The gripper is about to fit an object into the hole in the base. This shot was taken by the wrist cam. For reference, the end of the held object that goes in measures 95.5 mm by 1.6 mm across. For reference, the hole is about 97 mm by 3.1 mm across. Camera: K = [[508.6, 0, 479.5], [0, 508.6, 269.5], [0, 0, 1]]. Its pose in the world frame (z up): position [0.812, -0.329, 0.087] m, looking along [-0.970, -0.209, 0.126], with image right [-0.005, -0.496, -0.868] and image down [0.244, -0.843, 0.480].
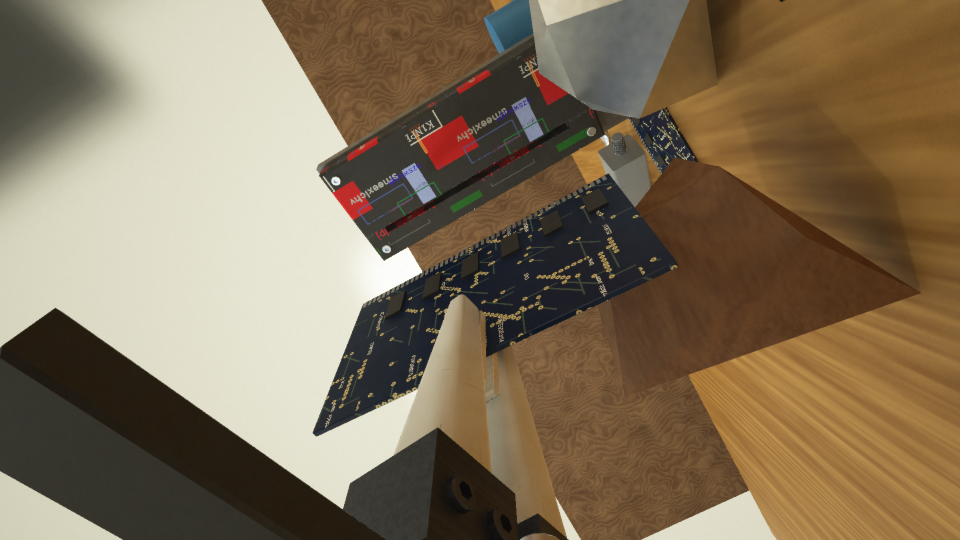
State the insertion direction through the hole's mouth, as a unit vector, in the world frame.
[-0.96, 0.28, 0.00]
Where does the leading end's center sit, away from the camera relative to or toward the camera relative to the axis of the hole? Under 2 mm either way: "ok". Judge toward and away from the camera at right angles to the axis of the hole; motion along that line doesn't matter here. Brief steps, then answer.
Leading end at (479, 244), hole at (475, 178)
Gap along the axis ≈ 71.6 mm
Pushed straight in, it lands at (458, 177)
Its miss has a component of 7.0 px toward the camera
Scale that way ≈ 2.07 px/mm
Offset = 7.0 / 2.07 = 3.4 mm
Final answer: Toward
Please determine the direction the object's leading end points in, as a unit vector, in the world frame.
[-0.97, 0.20, -0.11]
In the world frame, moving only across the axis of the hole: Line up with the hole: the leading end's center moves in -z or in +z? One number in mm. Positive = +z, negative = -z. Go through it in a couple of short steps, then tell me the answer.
Move right ≈ 7.1 mm, along [-0.05, -0.18, -0.98]
Move away from the camera ≈ 3.4 mm, along [-0.28, -0.94, 0.18]
z: 7.1 × -0.98 + 3.4 × 0.18 = -6.3 mm
Final answer: -6.3
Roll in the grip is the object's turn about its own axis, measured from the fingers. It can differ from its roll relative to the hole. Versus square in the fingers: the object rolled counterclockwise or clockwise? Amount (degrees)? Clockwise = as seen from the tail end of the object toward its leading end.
Clockwise, 9°
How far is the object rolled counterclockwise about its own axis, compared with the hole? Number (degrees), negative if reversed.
1
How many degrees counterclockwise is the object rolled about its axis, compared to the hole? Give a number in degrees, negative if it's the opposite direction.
1
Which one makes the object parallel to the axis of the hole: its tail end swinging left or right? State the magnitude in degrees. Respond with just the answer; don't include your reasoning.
Right, 7°
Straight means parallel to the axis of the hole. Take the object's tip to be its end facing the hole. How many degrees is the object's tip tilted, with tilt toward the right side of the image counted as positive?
7°
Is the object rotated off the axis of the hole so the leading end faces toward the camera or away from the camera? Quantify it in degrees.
Away, 4°
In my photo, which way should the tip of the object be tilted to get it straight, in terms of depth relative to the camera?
Toward the camera
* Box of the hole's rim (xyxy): [386, 122, 567, 231]
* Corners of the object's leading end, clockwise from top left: (368, 300), (601, 176), (603, 180), (371, 303)
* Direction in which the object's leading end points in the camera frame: [0.00, -0.46, 0.89]
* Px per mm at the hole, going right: 2.2
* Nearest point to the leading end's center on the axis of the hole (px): (501, 245)
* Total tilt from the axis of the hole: 8°
